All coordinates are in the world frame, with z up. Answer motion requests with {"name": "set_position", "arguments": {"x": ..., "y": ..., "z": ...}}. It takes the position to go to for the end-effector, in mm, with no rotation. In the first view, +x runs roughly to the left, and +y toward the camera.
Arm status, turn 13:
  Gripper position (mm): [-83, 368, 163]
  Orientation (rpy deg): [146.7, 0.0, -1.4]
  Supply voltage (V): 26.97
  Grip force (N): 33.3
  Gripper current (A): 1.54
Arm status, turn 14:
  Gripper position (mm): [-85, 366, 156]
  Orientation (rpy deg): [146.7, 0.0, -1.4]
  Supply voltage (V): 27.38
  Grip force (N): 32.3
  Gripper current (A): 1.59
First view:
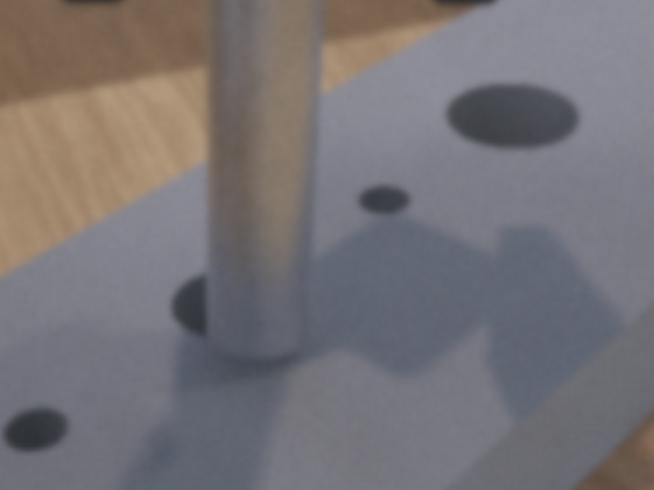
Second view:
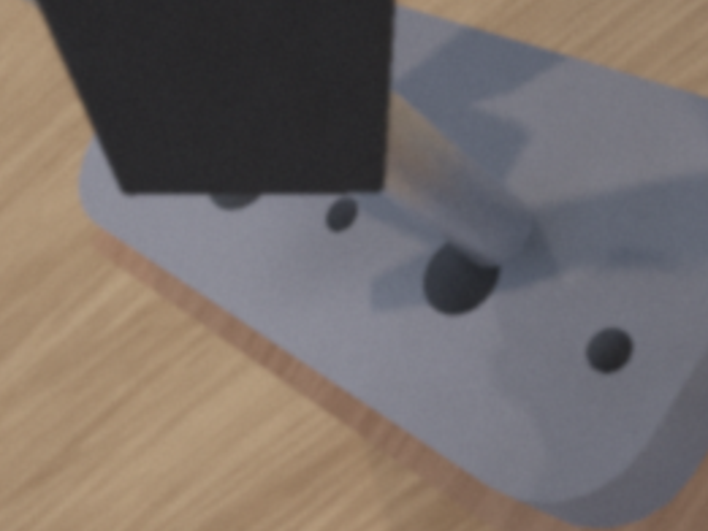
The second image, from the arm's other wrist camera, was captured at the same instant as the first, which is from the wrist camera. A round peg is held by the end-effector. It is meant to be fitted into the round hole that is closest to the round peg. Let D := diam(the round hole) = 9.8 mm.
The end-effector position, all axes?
[-85, 366, 156]

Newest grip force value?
32.3 N

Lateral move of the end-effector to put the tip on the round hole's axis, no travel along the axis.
{"name": "set_position", "arguments": {"x": -82, "y": 360, "z": 156}}
